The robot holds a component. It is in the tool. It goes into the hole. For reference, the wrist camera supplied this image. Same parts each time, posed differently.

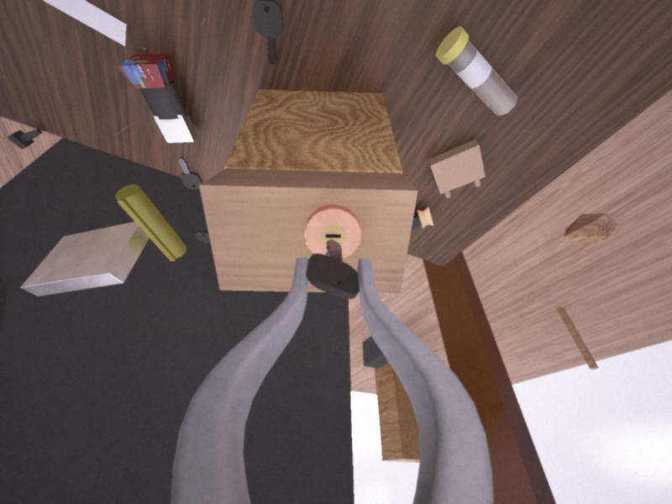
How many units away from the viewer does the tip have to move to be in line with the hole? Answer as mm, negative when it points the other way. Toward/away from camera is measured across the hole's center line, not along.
1.7
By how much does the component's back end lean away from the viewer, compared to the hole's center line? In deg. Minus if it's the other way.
0
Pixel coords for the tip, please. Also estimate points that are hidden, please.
[333, 241]
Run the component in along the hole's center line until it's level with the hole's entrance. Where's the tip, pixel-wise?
[333, 233]
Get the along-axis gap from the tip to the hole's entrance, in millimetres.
10.6 mm

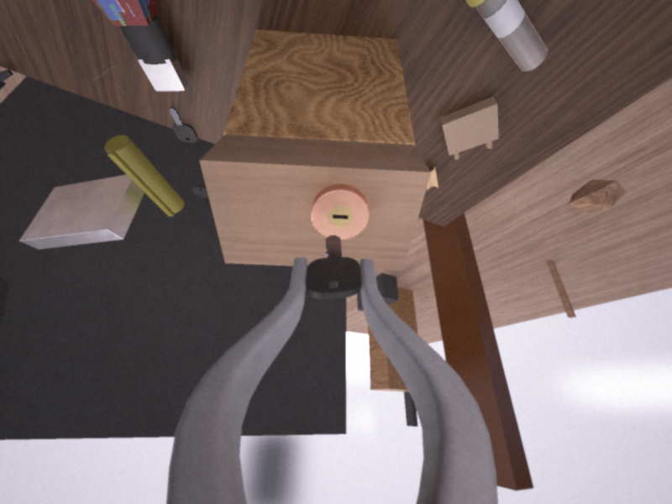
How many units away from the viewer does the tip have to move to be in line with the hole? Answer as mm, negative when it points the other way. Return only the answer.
-3.3
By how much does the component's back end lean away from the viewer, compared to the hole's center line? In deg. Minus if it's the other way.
-4
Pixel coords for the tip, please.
[332, 236]
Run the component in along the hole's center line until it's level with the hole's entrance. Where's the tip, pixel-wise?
[332, 222]
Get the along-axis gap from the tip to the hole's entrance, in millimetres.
13.1 mm

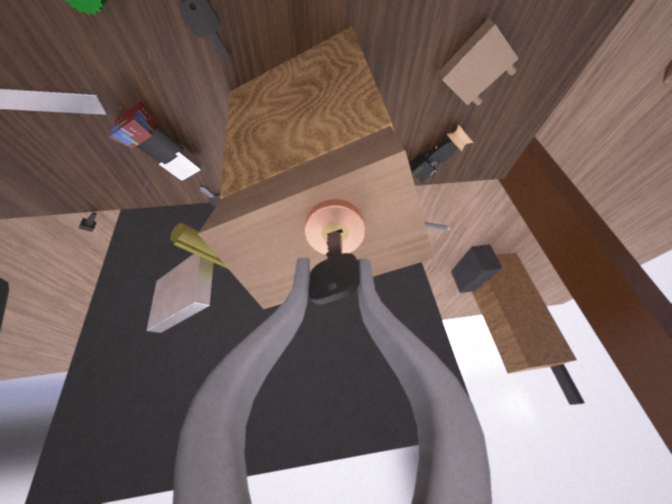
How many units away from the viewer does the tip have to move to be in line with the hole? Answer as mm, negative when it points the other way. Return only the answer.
1.6
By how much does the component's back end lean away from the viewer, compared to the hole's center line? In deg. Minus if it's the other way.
1
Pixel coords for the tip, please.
[333, 233]
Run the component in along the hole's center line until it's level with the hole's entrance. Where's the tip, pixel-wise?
[333, 230]
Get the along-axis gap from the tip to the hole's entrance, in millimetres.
3.0 mm

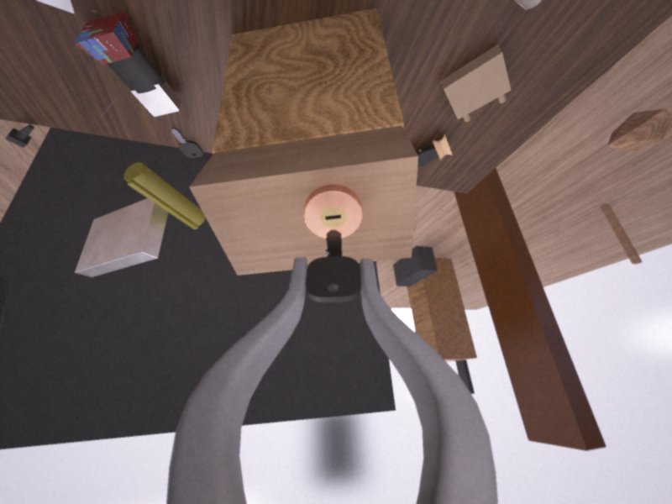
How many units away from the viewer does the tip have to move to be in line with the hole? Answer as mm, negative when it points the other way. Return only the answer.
0.0
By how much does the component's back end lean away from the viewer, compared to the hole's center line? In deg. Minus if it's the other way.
0
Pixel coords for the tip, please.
[333, 231]
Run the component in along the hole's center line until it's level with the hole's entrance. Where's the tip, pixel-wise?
[333, 217]
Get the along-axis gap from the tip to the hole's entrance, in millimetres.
11.6 mm

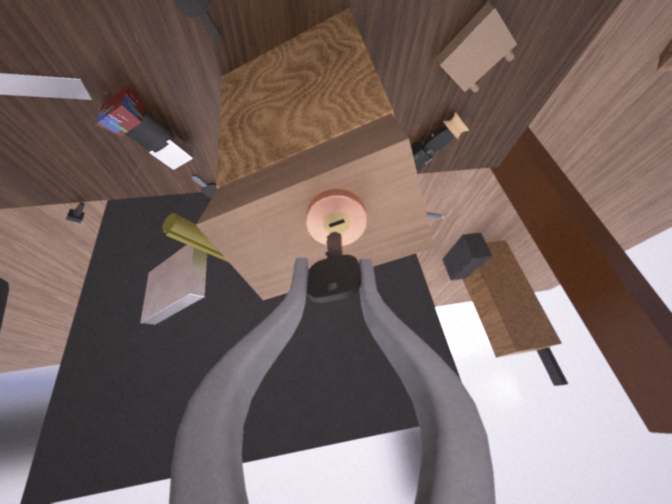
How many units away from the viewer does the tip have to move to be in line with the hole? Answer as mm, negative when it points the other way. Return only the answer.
-2.7
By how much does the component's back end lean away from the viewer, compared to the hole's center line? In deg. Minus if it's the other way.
-1
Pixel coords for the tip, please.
[333, 233]
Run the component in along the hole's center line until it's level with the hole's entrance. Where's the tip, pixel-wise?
[333, 228]
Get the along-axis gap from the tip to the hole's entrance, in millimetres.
4.8 mm

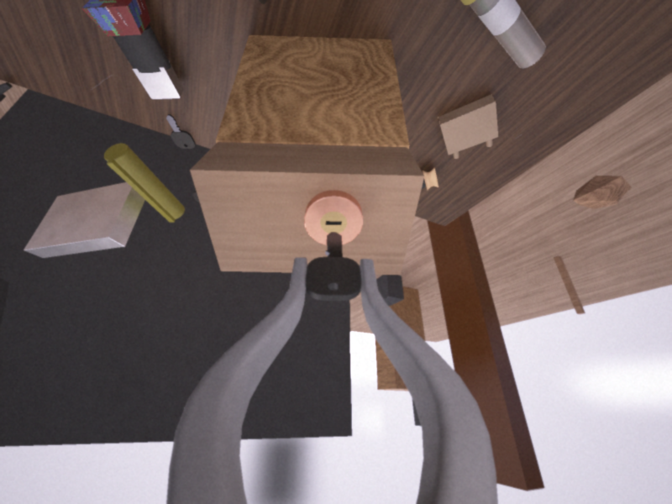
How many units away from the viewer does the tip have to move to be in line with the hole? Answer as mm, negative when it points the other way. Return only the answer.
0.0
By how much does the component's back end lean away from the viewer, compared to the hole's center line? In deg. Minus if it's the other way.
0
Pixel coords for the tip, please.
[333, 233]
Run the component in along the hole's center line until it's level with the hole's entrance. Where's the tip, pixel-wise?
[333, 223]
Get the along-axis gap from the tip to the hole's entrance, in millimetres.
9.4 mm
